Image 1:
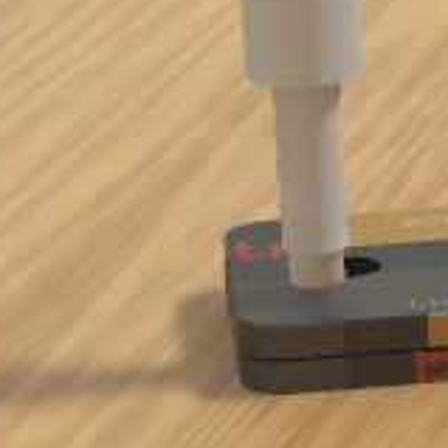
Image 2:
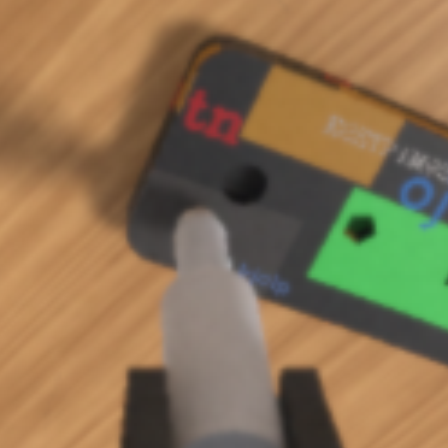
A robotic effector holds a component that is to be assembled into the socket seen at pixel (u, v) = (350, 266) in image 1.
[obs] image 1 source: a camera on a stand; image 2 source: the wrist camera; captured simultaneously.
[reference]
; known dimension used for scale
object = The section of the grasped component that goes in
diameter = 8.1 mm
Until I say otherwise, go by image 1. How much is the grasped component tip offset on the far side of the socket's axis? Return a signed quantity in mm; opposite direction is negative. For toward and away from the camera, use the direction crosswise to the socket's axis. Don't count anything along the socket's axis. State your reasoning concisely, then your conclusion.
Image 1: tip at (317, 279), socket at (350, 266)
Image 2: tip at (198, 225), socket at (244, 184)
Let g be the gap along the axis, d the offset away from image 1's camera, and s the offset to the right in image 1
s ≈ -5.0 mm
In image 1 it looks -1.6 mm out along the axis: 0.94 g + 0.33 d = -1.6
In image 2 it looks 5.9 mm out along the axis: 0.43 g - 0.7 d + 0.57 s = 5.9
Solving: g = 2.2 mm, d = -11.1 mm
Answer: -11.1
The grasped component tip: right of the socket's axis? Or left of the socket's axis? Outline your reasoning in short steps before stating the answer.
Tip at (317, 279), socket at (350, 266)
Gap along the axis ≈ 2.2 mm
Pushed straight in, it lands at (318, 293)
Its miss has a component of 33.8 px left
Scale that way ≈ 6.73 px/mm
Offset = 33.8 / 6.73 = 5.0 mm
Answer: Left
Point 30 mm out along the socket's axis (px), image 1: (339, 75)
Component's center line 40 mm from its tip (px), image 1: (301, 18)
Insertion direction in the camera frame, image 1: [0.06, 0.92, 0.39]
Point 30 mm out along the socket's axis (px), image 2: (260, 256)
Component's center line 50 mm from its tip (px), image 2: (216, 365)
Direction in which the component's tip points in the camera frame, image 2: [-0.02, -0.64, 0.77]
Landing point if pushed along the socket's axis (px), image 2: (197, 220)
